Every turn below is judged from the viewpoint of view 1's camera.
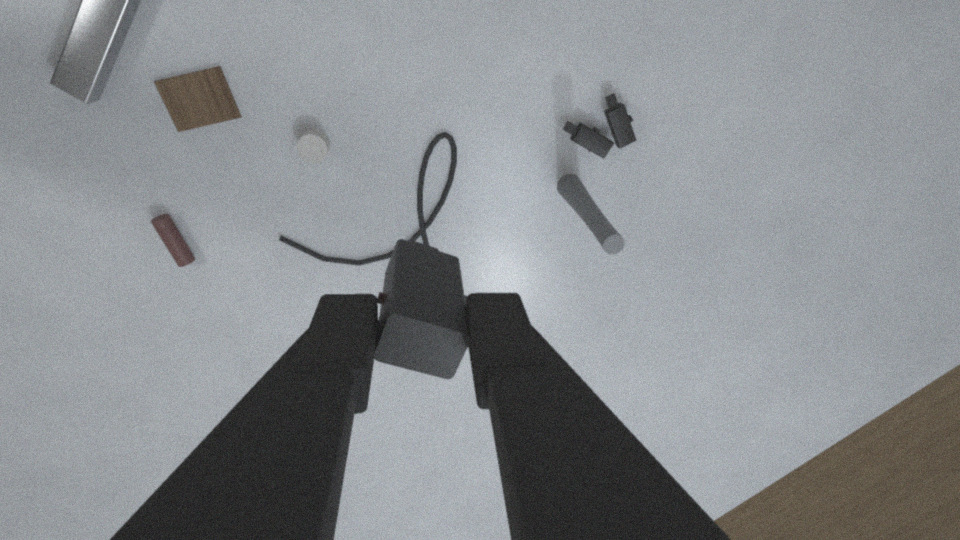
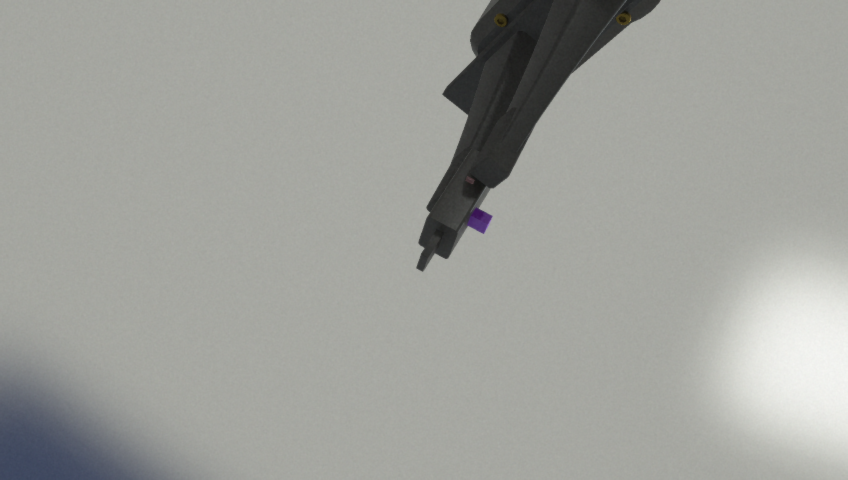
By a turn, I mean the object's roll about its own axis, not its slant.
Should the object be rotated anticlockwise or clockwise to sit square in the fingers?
Anticlockwise

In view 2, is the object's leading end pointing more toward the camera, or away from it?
Toward

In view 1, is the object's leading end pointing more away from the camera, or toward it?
Away

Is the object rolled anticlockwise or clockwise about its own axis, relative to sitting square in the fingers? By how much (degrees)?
Clockwise, 20 degrees
